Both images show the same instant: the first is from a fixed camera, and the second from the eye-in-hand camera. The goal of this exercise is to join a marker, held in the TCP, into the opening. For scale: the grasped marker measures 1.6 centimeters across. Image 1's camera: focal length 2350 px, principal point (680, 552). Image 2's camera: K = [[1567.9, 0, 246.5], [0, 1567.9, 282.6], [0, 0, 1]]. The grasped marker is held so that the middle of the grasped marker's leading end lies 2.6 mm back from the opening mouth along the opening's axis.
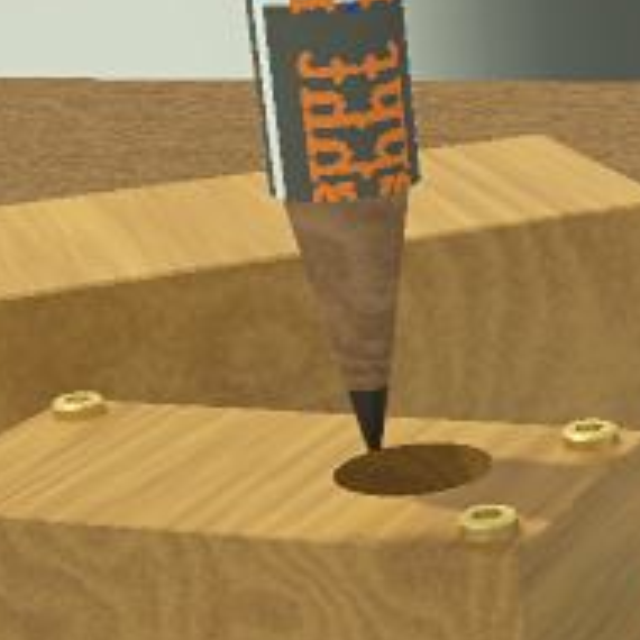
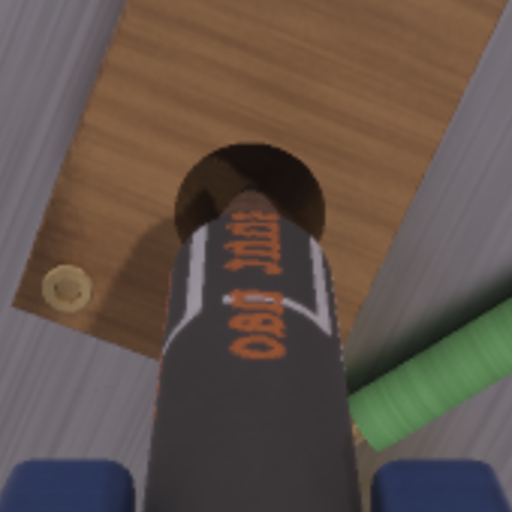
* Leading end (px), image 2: (250, 189)
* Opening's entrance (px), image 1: (413, 468)
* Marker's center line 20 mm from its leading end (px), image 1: (354, 271)
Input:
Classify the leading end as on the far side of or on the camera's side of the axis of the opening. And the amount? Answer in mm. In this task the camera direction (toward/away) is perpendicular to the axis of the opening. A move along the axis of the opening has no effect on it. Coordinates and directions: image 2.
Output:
4 mm to the camera's side
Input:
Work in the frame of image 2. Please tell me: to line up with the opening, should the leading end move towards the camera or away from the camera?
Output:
Away
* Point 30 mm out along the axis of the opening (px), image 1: (385, 200)
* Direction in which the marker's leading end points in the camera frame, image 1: [0.06, 0.93, 0.36]
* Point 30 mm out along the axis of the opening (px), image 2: (250, 318)
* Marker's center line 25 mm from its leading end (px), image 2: (250, 271)
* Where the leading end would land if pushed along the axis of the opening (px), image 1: (377, 471)
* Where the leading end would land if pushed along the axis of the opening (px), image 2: (250, 182)
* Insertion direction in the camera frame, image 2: [0.00, -0.38, 0.92]
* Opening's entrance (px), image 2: (250, 214)
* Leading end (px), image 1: (374, 448)
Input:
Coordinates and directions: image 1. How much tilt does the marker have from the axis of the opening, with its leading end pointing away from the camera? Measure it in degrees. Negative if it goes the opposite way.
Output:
0
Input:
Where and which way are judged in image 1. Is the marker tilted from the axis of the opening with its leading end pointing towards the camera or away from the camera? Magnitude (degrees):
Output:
0°
